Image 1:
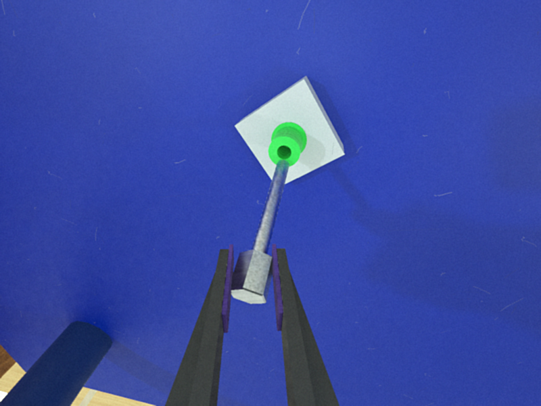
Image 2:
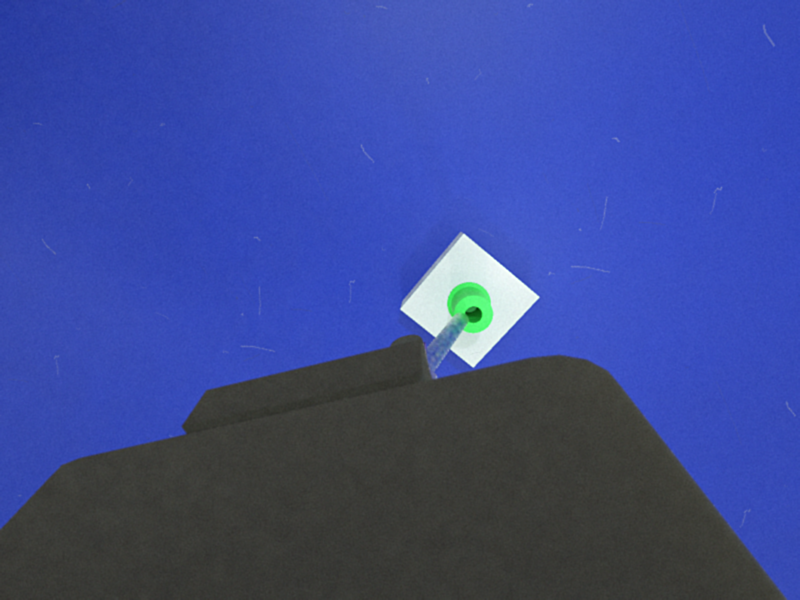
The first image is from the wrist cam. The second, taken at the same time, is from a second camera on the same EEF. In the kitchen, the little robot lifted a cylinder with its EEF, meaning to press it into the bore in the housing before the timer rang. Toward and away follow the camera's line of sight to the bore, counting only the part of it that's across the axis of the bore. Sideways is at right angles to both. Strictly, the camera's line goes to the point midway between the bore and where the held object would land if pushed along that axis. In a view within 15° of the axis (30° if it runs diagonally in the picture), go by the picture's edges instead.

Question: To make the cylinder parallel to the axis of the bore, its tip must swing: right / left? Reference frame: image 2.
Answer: Left
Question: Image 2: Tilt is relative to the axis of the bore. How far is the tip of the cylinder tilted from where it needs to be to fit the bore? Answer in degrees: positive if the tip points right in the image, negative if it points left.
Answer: +19°
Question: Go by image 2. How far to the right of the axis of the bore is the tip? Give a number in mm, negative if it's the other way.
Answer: -5.8
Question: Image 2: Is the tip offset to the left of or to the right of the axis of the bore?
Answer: Left
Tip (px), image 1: (283, 164)
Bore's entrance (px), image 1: (284, 152)
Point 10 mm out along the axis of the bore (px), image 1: (281, 159)
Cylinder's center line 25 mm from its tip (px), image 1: (273, 200)
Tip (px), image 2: (460, 319)
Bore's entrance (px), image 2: (473, 314)
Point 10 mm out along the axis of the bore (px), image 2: (476, 321)
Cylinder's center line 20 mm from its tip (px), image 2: (447, 336)
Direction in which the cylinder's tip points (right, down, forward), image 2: [0.38, -0.27, 0.88]
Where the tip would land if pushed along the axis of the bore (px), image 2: (460, 318)
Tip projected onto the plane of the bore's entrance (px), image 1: (283, 162)
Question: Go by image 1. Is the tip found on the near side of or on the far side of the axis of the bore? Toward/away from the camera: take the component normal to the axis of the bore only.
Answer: Far side
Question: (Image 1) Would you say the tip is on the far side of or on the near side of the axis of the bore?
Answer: Far side
